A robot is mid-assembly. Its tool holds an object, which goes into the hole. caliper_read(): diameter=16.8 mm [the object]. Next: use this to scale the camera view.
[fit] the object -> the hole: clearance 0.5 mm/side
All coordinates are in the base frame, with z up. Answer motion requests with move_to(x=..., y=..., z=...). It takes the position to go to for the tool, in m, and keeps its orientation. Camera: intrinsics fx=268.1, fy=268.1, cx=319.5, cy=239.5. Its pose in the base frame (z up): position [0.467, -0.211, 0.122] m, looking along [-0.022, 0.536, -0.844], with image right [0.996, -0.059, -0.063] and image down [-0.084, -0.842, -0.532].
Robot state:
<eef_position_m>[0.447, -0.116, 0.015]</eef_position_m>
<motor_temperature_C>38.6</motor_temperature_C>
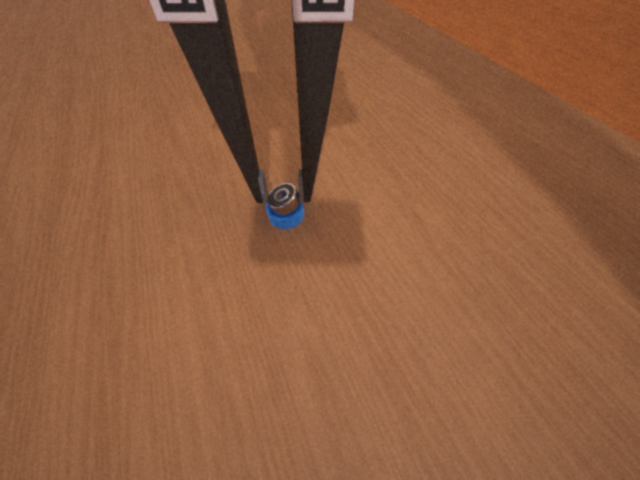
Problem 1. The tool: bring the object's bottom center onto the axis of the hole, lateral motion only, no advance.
move_to(x=0.445, y=-0.115, z=0.015)
